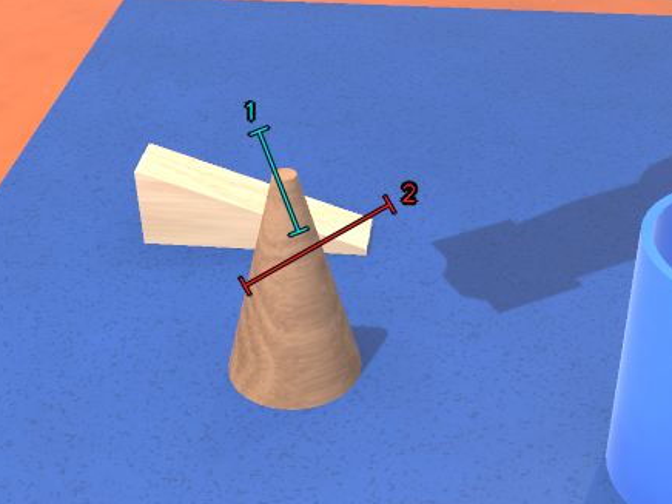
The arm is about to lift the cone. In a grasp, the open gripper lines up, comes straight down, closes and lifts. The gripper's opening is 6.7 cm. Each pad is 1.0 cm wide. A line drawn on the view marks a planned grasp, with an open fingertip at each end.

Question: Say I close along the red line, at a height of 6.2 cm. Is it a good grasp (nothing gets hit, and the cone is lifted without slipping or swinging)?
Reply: No.
